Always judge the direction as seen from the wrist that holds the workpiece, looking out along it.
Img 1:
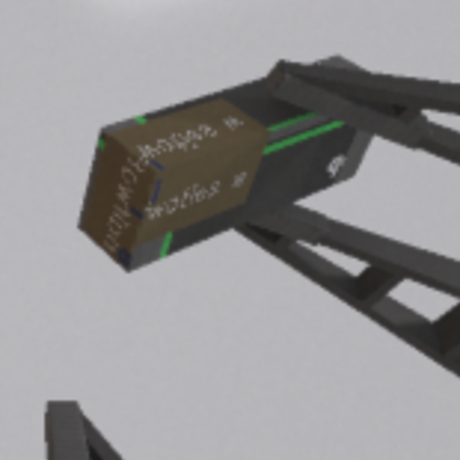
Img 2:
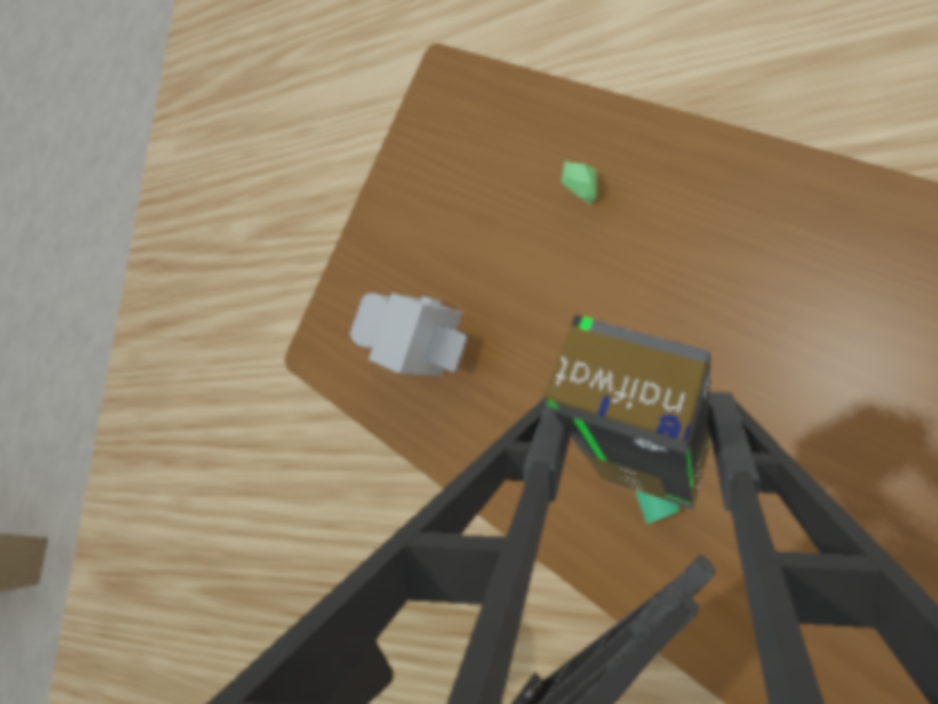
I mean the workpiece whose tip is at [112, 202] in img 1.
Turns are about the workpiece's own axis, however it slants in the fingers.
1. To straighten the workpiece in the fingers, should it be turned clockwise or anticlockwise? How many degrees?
16 degrees anticlockwise
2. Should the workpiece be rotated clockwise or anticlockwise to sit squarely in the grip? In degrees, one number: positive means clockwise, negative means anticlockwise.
-16
